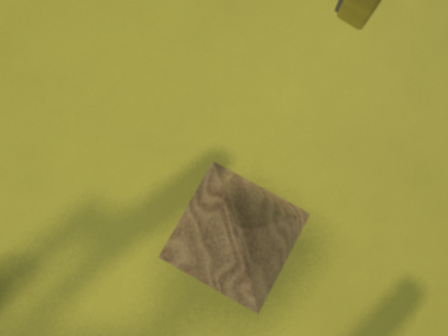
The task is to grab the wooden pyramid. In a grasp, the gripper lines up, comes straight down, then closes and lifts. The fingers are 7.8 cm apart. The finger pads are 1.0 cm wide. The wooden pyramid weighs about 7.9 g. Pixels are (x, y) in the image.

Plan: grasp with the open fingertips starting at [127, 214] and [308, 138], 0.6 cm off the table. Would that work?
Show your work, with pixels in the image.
Way in: clear.
The fingers overlap it by 0.2 cm from their tips.
They meet a corner or a slope.
That's too steep for friction to hold.
Answer: No
